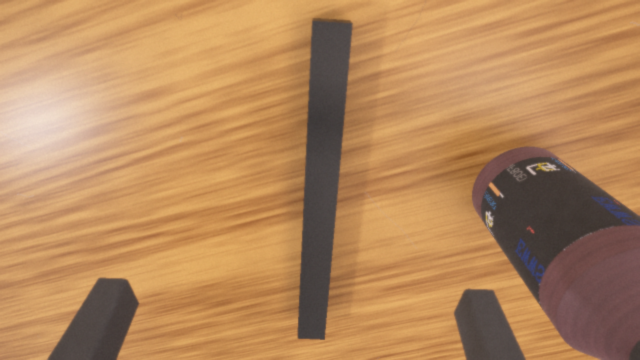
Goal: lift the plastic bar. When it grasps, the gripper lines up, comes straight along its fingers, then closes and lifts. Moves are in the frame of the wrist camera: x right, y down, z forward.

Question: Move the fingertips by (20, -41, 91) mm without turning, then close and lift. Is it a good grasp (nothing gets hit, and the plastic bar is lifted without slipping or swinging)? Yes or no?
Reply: Yes

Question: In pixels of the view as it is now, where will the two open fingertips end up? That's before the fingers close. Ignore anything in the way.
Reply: (246, 172) and (438, 178)
